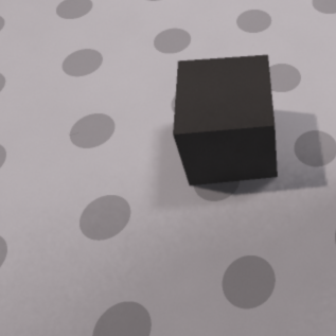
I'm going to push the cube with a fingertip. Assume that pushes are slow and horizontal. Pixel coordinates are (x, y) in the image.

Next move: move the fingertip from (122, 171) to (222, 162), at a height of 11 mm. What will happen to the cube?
It slides, and turns counterclockwise by about 45° (seen from above).
